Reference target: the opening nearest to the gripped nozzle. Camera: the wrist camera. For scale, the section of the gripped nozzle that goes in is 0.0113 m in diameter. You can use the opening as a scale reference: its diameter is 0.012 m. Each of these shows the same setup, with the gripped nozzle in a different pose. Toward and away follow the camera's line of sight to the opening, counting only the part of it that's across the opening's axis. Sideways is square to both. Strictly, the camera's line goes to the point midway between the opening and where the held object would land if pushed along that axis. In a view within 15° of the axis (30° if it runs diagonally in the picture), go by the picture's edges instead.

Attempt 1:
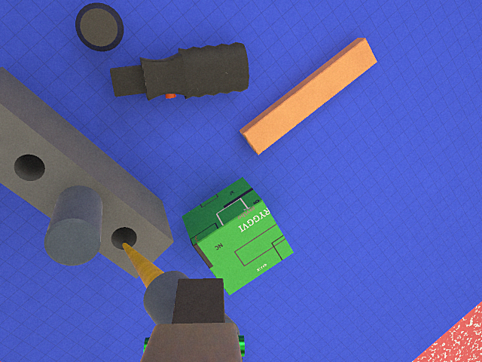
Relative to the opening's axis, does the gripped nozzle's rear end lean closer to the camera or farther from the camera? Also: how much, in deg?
closer, 3°

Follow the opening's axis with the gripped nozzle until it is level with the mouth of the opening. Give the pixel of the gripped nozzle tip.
(124, 243)

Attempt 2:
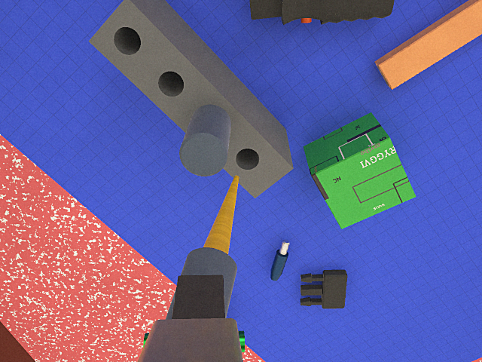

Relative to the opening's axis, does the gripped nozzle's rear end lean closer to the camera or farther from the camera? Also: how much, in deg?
farther, 14°

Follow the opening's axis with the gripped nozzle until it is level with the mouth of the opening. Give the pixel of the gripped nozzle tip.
(237, 159)

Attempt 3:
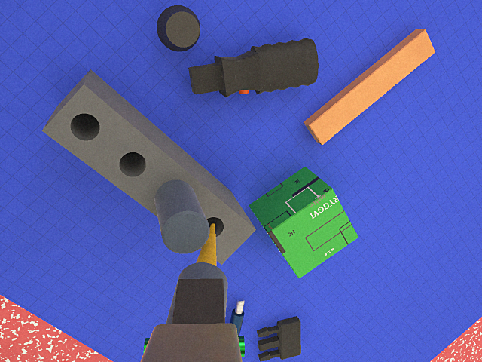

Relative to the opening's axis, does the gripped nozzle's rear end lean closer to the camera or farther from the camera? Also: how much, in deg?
closer, 7°

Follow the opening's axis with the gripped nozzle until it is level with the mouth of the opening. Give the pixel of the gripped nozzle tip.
(211, 222)

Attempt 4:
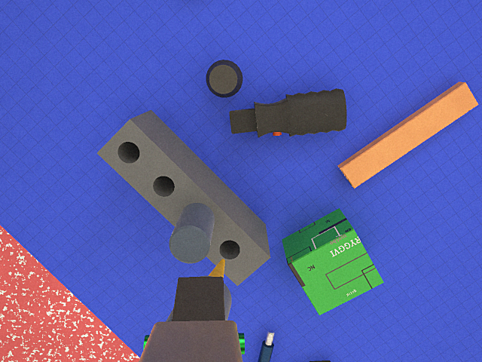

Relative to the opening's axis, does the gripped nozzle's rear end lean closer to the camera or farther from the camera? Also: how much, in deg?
closer, 8°

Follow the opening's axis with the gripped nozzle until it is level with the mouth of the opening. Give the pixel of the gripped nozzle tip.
(224, 242)

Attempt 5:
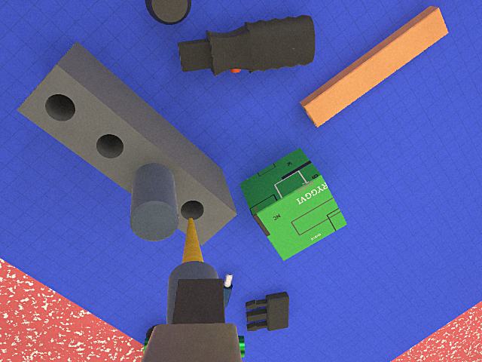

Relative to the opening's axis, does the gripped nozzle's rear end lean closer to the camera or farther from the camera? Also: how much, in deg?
closer, 5°

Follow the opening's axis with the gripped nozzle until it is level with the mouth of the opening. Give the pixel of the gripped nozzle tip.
(189, 212)

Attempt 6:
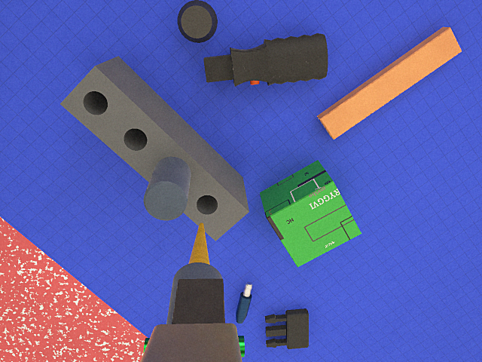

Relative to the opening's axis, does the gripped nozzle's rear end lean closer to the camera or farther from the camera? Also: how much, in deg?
0°

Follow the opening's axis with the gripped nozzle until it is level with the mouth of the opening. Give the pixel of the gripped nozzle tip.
(202, 205)
